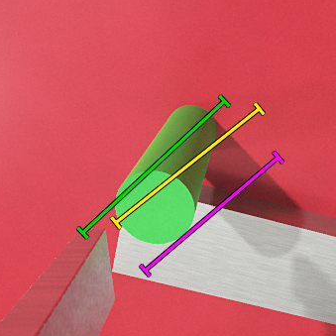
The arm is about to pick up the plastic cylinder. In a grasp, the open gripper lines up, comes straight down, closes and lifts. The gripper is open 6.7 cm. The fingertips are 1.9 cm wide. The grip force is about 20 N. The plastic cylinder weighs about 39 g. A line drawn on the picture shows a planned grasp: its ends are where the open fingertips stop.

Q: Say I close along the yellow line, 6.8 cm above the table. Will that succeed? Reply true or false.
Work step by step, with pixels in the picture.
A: Open fingertips: [115, 222] and [259, 108]
Way in: clear.
The fingers overlap it by 2.8 cm from their tips.
Width at the pads: 2.5 cm
Once gripped, the pads press on it head-on.
Weight: about 39 g
Center of mass: [177, 159], 0.1 cm horizontally from the middle of where it's gripped
The pads can hold that.
Answer: true
